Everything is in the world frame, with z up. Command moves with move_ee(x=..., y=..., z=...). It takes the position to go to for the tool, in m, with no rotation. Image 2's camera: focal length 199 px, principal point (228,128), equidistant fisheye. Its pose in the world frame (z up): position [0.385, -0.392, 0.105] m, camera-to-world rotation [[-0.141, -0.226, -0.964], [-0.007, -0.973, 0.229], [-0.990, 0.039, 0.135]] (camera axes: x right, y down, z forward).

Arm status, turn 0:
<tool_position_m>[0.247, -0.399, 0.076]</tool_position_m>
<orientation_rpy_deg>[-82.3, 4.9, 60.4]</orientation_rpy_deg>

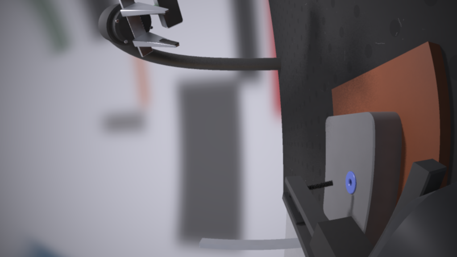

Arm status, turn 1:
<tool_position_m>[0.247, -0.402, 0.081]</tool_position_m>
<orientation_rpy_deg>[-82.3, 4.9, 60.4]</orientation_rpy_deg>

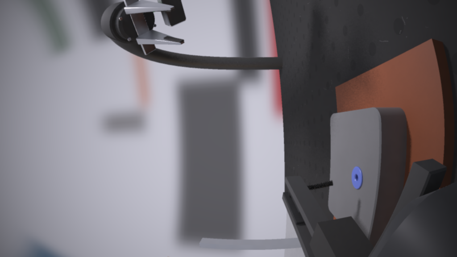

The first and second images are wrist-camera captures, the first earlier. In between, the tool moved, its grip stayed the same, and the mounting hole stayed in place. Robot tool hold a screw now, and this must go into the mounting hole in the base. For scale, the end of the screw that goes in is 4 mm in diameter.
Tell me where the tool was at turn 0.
[0.247, -0.399, 0.076]

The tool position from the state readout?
[0.247, -0.402, 0.081]
